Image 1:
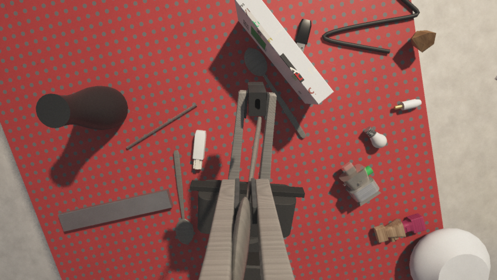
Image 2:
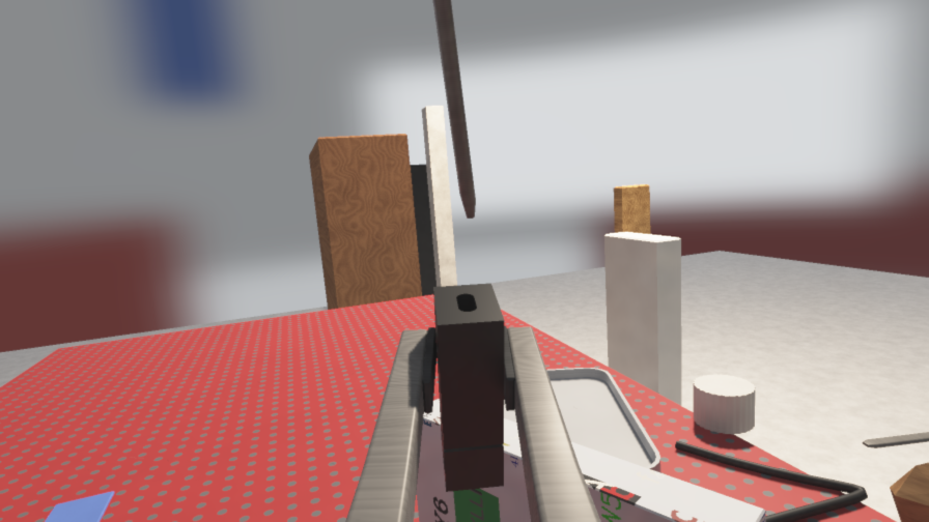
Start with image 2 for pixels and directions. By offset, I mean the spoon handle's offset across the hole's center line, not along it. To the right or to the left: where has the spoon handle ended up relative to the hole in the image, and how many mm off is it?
To the right, 1.3 mm
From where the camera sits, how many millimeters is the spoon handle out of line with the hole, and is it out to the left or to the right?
1.3 mm, to the right
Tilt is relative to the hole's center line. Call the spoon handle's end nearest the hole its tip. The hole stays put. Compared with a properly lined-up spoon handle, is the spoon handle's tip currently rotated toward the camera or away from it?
The tip is rotated 5° away from the camera.
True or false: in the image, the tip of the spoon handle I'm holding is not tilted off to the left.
True
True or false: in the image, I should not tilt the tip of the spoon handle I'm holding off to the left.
False
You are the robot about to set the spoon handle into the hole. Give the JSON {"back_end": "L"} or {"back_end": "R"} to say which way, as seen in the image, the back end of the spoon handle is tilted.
{"back_end": "L"}
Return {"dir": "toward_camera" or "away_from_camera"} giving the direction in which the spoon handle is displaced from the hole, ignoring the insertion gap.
{"dir": "toward_camera"}
